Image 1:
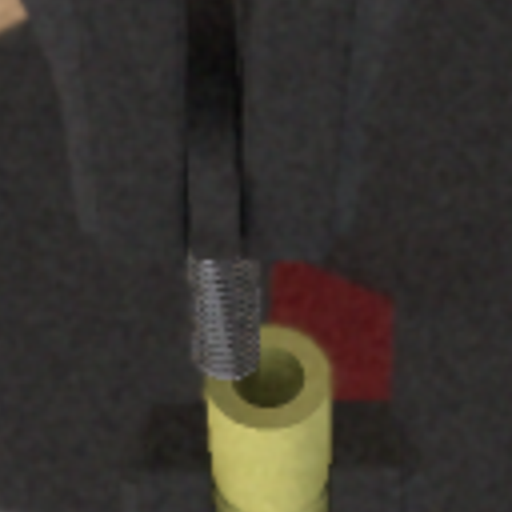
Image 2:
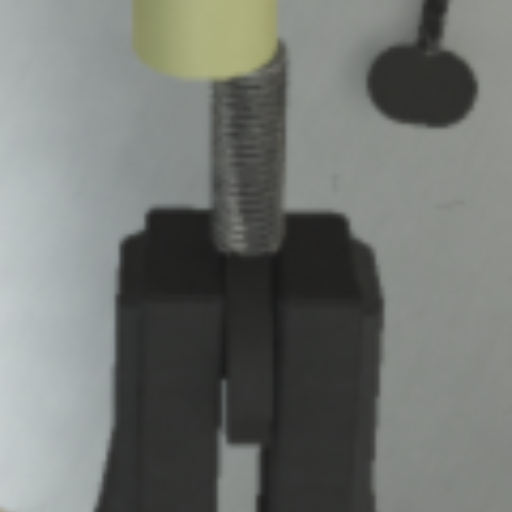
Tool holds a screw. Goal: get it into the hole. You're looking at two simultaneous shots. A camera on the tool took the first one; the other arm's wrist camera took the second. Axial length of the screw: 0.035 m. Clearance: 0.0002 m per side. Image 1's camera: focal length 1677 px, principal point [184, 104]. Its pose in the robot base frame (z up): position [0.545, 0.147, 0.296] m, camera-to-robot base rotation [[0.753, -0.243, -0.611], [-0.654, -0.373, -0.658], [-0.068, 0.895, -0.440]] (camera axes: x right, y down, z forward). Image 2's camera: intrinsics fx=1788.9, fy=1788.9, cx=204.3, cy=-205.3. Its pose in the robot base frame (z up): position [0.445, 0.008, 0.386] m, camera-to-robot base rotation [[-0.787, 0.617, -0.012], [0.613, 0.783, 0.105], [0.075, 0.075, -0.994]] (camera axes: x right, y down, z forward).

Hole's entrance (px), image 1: [267, 376]
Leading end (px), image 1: [227, 356]
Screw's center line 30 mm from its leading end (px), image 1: [213, 88]
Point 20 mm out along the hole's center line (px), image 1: [263, 230]
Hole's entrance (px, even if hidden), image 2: [204, 42]
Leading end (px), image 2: [249, 49]
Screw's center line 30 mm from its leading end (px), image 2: [245, 333]
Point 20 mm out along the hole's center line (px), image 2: [204, 260]
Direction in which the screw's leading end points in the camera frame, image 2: [0.00, -0.87, -0.49]
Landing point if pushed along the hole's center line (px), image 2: [250, 34]
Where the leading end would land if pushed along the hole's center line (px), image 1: [228, 365]
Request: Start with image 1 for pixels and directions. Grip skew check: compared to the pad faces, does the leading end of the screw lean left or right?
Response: Right
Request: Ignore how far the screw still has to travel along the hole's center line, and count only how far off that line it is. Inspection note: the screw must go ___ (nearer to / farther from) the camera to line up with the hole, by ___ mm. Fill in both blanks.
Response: Nearer to, 1.3 mm
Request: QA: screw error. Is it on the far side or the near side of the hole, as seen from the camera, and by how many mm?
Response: Far side, 1.3 mm
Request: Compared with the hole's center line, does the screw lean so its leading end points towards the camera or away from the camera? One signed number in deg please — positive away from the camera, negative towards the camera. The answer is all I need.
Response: -7
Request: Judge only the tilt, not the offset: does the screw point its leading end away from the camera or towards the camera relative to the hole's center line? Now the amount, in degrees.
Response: Towards, 7 deg
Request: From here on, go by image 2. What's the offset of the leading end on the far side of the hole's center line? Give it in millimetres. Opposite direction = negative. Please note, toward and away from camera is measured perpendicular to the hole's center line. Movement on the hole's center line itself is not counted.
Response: 1.3
